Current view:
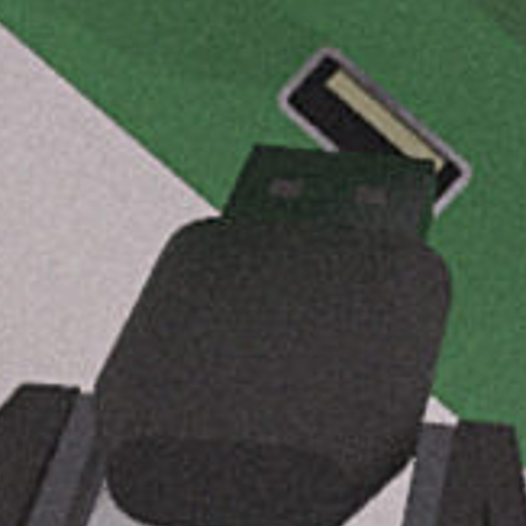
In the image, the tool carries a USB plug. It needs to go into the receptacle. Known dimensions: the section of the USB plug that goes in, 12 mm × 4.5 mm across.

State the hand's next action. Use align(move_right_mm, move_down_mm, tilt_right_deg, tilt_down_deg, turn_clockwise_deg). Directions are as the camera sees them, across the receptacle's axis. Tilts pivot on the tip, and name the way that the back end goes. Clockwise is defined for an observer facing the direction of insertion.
align(0.1, 0.0, -5, -5, 37)
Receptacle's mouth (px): x=374, y=136
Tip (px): x=344, y=180
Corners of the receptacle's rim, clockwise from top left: x=328, y=51, x=466, y=171, x=420, y=220, x=283, y=101
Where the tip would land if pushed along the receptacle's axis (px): x=373, y=137
